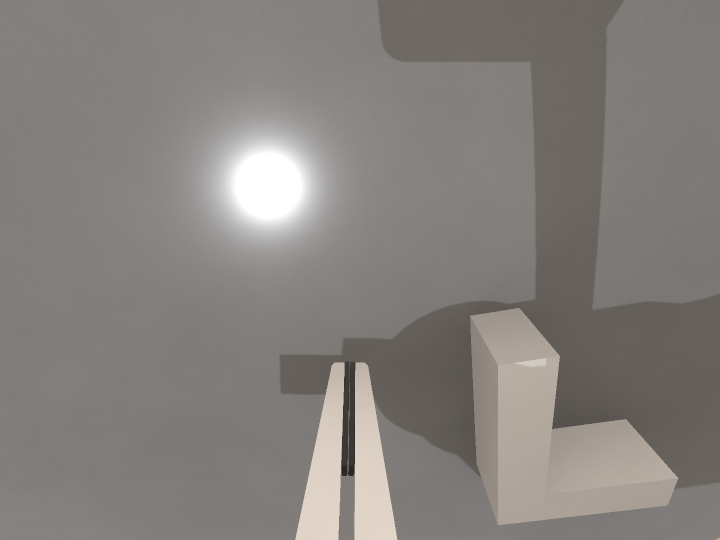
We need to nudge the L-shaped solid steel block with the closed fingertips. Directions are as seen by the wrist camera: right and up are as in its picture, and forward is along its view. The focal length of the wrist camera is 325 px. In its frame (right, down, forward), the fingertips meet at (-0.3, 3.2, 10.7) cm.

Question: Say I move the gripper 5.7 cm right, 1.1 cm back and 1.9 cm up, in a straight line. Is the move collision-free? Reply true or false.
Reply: false

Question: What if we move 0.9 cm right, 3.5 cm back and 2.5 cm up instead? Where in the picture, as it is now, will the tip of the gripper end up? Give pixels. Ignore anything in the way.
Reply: (384, 301)
